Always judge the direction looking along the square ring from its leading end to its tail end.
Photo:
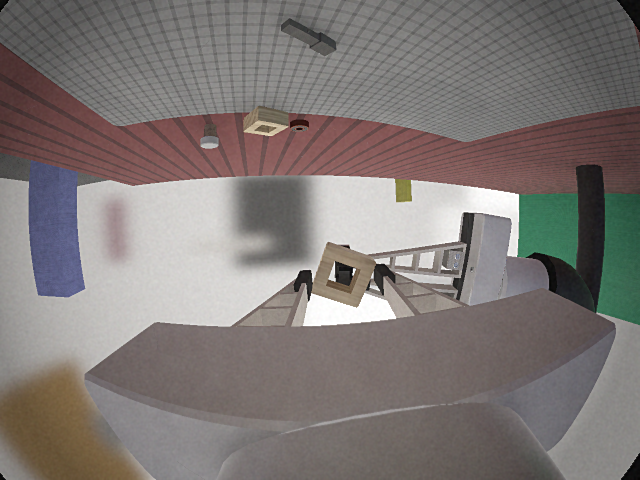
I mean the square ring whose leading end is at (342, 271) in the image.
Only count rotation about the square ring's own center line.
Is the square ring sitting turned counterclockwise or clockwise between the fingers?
counterclockwise
